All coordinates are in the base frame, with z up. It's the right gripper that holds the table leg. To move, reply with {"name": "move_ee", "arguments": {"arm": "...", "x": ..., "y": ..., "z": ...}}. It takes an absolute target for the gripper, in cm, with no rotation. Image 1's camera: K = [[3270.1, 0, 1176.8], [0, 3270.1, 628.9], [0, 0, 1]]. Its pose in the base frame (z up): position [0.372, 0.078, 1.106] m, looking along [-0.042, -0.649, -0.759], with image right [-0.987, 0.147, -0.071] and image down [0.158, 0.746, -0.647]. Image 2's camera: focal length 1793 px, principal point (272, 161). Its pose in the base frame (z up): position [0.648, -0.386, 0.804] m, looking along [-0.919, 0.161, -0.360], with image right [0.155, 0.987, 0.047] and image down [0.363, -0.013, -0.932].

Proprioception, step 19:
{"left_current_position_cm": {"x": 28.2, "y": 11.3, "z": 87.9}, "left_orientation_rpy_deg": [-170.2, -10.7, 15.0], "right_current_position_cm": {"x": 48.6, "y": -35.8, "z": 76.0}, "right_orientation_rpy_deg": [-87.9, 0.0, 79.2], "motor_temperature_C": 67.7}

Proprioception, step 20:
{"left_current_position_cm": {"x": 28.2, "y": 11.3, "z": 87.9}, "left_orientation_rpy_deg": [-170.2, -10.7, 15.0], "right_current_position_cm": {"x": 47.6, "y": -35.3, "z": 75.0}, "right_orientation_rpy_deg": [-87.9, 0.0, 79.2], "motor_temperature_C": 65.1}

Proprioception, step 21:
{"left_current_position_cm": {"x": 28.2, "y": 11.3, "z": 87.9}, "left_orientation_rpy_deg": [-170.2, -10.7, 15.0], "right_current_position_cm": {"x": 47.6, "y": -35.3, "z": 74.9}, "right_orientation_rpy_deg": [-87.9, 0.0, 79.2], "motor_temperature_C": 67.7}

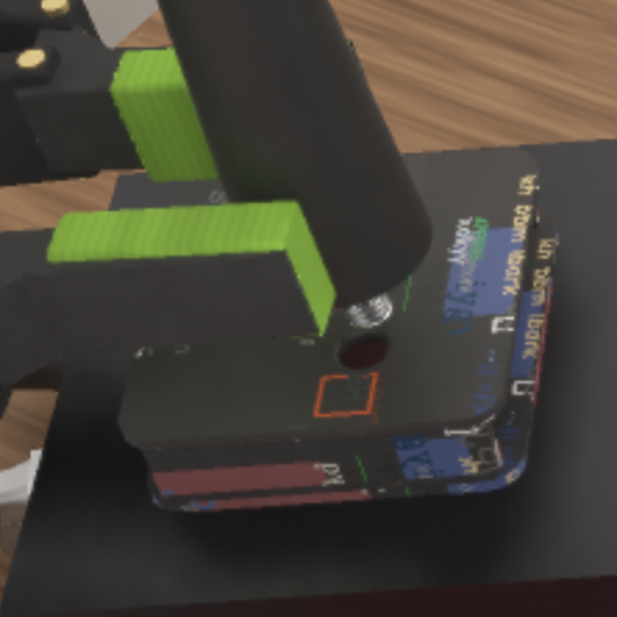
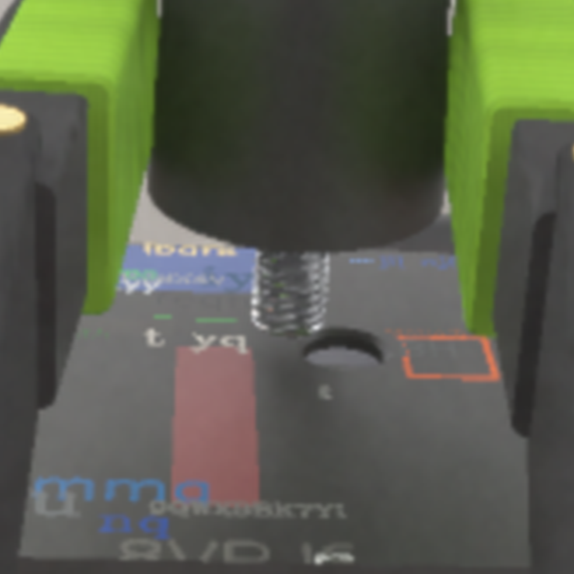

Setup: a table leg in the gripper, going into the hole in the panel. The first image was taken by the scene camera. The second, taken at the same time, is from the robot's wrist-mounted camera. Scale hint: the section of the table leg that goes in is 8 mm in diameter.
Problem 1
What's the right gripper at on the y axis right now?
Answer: -35.3
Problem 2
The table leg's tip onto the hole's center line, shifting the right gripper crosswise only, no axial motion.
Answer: {"name": "move_ee", "arguments": {"arm": "right", "x": 47.8, "y": -34.7, "z": 74.9}}
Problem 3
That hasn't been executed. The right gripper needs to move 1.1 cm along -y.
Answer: {"name": "move_ee", "arguments": {"arm": "right", "x": 47.6, "y": -36.4, "z": 74.9}}
